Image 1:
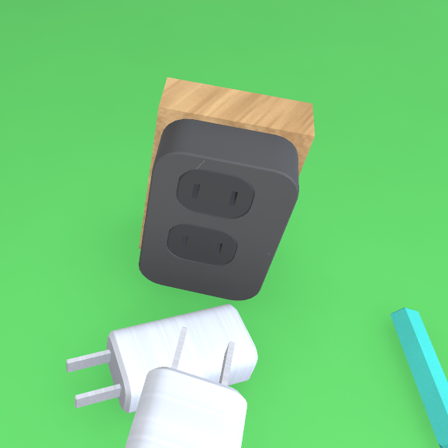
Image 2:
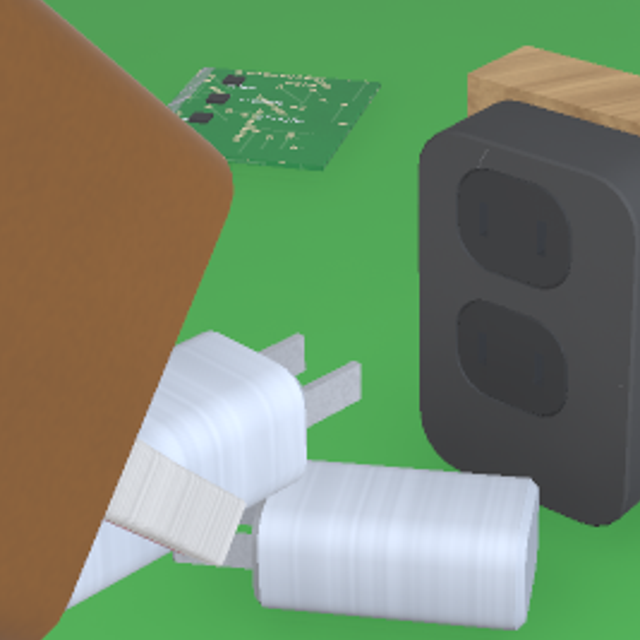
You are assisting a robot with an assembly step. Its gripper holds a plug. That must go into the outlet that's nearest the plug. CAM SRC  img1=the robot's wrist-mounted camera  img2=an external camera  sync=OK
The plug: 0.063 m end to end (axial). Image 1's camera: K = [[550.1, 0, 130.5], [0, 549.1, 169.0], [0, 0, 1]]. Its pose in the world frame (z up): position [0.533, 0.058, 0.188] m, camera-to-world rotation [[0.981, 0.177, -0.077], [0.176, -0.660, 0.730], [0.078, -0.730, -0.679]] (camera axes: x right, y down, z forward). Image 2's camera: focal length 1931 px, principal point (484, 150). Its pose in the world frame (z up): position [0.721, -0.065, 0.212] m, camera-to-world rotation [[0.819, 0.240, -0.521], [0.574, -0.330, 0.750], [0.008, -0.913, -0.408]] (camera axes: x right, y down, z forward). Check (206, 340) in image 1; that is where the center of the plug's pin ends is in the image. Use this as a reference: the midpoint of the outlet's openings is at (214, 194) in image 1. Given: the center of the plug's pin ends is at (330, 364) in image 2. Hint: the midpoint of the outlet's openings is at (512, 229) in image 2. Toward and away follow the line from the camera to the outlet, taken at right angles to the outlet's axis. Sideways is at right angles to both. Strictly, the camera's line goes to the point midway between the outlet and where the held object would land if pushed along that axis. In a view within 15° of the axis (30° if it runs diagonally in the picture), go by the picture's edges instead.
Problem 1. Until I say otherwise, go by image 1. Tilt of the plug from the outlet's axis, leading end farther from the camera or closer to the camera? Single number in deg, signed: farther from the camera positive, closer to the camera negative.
1.0
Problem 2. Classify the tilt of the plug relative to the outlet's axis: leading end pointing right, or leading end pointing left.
right
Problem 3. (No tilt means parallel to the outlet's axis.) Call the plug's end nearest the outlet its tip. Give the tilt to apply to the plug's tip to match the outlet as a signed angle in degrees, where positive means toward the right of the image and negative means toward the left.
-5.1°
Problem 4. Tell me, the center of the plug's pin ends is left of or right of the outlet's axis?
right
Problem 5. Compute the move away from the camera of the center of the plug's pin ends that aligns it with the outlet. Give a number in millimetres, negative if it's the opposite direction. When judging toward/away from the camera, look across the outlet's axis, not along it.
-2
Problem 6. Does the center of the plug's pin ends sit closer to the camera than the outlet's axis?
no
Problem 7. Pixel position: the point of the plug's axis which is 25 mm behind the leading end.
(186, 431)
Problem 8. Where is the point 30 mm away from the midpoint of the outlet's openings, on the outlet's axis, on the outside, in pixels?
(204, 264)
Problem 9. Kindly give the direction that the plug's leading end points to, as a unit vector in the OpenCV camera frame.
[0.29, -0.63, 0.72]
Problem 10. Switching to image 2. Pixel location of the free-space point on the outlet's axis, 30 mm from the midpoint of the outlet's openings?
(407, 292)
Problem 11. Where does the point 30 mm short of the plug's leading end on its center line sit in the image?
(183, 439)
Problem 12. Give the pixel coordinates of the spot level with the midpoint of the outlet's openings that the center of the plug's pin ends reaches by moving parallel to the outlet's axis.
(526, 243)
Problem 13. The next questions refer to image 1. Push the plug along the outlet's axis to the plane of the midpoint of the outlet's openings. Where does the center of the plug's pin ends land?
(222, 200)
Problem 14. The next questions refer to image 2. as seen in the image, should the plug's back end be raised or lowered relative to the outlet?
it should be lowered.
